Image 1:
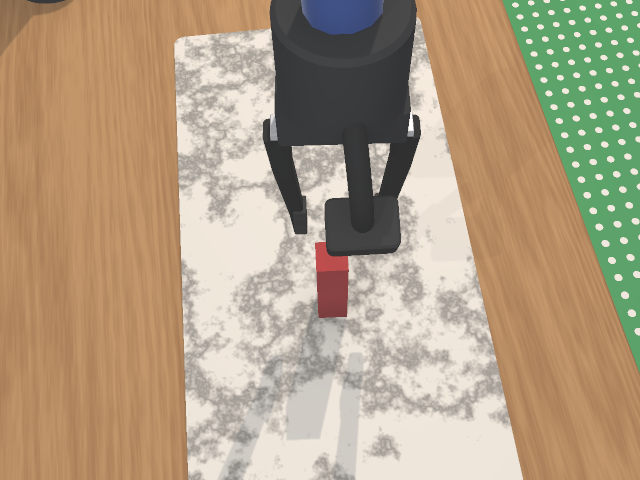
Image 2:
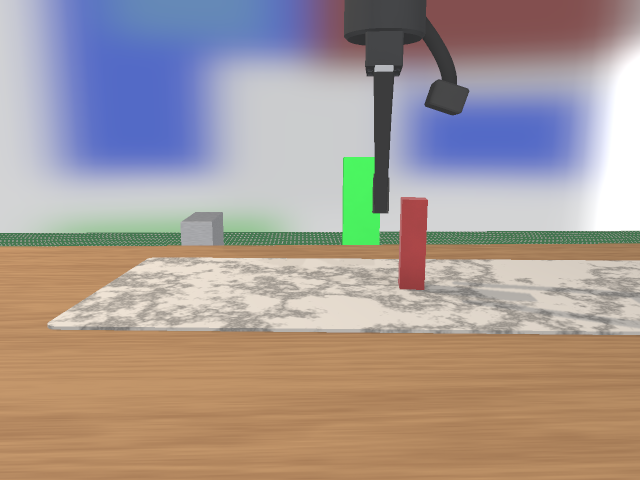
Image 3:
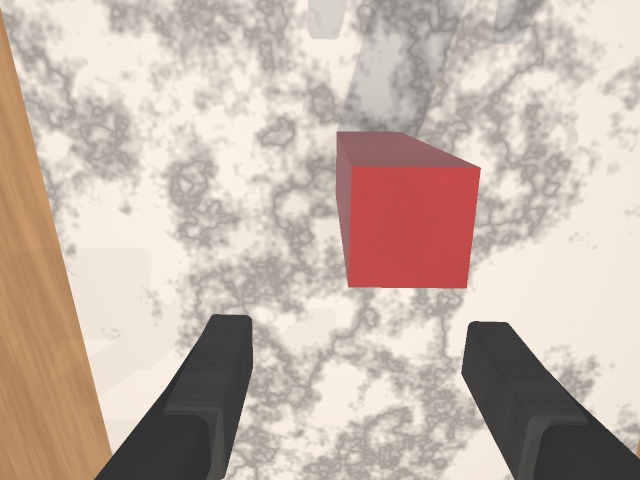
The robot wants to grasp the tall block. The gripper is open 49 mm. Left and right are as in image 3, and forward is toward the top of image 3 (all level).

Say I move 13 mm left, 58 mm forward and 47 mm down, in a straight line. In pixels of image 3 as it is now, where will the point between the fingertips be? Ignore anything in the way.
(306, 85)

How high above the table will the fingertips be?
28 mm

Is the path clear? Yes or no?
No

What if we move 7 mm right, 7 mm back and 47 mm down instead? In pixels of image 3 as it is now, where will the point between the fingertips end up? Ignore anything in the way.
(366, 289)

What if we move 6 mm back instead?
(357, 369)

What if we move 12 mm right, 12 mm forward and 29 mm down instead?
(394, 253)
